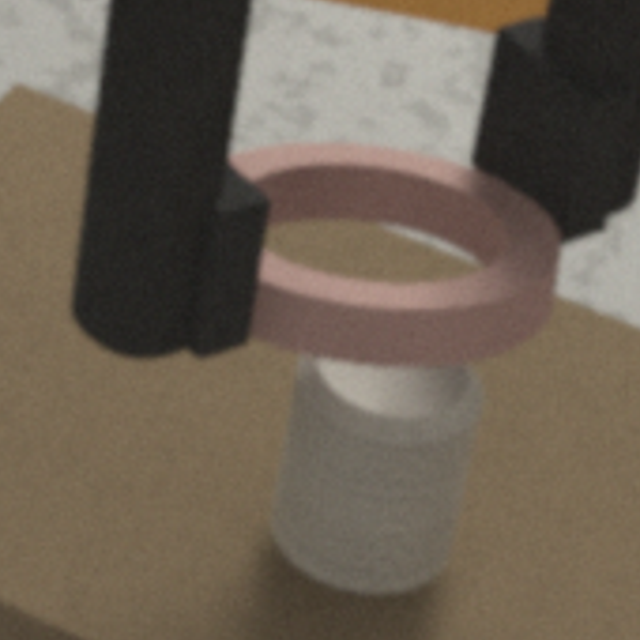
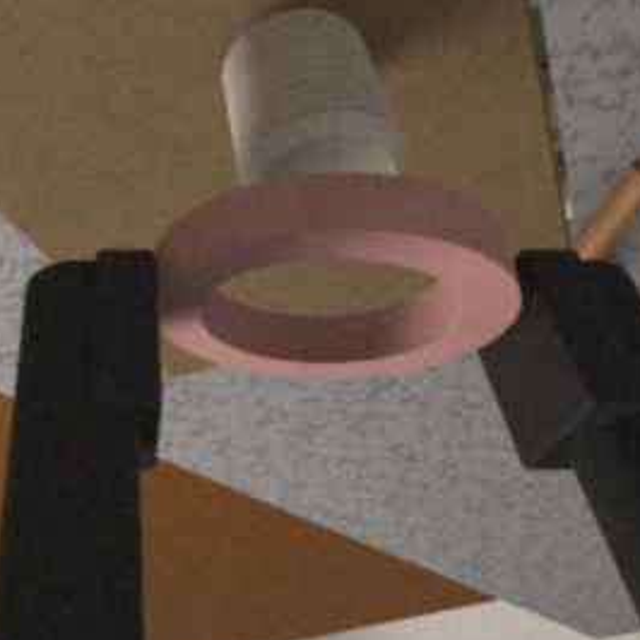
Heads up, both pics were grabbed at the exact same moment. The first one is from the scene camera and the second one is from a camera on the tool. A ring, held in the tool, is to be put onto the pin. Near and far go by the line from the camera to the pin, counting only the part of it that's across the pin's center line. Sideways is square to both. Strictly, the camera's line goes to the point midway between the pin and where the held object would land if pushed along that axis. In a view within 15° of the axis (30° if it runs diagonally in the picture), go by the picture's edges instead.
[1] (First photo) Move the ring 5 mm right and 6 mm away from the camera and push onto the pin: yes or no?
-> No. That move goes the wrong way. Swing the ring's back end 3 degrees right and 11 degrees toward the camera, pivoting on its leading end. Shift the ring 5 mm right and 6 mm toward the camera. Then push it straight on.
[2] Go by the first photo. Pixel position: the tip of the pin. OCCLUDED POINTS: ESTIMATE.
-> [393, 368]
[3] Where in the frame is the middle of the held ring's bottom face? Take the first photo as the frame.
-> [362, 279]
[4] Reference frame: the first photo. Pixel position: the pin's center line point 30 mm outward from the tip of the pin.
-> [437, 144]
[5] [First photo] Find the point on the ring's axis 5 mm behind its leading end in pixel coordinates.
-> [367, 238]
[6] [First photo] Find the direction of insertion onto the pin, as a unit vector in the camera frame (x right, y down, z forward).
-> [-0.09, 0.84, 0.54]
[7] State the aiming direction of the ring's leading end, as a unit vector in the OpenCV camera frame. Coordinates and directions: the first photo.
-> [-0.08, 0.93, 0.36]
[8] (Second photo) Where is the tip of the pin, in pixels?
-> [326, 185]
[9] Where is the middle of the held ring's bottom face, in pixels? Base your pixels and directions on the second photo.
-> [321, 266]
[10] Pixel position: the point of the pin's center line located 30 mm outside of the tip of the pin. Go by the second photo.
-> [390, 412]
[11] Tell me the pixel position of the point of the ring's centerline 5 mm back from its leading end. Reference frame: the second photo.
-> [324, 303]
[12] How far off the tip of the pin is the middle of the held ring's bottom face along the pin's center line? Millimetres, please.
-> 7 mm
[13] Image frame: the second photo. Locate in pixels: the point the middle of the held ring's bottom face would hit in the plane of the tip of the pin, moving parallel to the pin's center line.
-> [311, 226]
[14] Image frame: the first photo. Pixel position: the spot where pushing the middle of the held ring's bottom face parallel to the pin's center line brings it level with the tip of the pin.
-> [353, 326]
